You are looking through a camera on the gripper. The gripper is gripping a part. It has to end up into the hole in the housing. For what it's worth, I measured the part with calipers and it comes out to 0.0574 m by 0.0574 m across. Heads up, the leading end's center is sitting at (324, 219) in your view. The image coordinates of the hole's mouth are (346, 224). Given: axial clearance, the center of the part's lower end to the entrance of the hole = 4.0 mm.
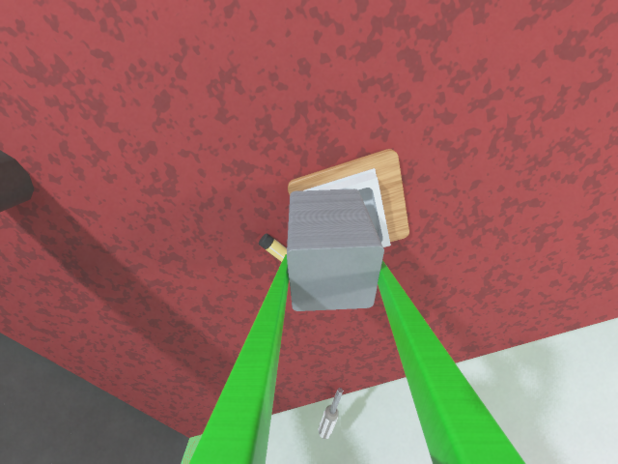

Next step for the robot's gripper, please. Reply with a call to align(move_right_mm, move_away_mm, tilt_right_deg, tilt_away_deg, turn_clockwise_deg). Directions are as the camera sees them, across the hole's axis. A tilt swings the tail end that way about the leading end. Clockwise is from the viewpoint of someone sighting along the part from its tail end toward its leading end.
align(18.1, 11.8, -1, -6, -17)
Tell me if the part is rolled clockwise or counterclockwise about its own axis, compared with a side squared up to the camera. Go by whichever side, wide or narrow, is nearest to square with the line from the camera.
Clockwise
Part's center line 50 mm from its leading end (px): (330, 257)
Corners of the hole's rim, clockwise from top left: (304, 205), (371, 185), (384, 242), (324, 258)
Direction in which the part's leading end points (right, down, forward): [-0.03, -0.59, 0.81]
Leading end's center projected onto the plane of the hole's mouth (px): (324, 217)
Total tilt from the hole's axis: 6.2°
